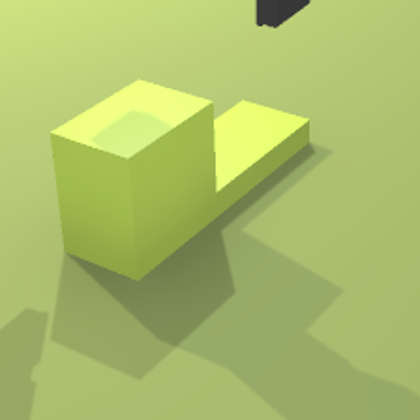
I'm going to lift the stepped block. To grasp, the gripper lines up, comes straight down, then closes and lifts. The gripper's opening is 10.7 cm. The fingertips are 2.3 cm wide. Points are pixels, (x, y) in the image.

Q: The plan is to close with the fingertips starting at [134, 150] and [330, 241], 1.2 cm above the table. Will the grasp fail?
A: No
